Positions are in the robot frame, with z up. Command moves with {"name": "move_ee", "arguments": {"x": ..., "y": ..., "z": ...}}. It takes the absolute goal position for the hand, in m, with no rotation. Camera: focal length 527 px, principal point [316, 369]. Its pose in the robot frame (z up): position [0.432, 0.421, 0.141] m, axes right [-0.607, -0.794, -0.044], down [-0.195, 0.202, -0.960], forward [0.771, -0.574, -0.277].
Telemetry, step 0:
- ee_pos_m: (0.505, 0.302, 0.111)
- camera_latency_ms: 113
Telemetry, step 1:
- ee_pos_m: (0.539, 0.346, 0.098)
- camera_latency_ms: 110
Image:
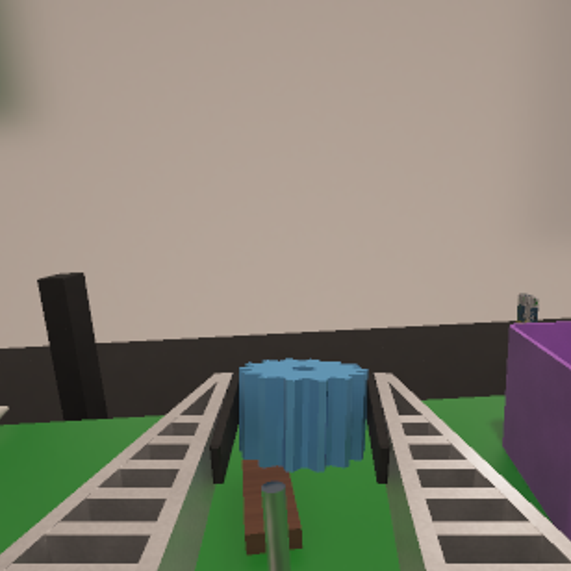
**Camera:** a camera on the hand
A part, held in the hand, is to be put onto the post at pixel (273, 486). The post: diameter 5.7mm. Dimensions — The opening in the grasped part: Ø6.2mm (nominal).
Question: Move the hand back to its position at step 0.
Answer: {"name": "move_ee", "arguments": {"x": 0.505, "y": 0.302, "z": 0.111}}

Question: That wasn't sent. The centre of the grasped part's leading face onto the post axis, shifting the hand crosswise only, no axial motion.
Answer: {"name": "move_ee", "arguments": {"x": 0.534, "y": 0.359, "z": 0.098}}
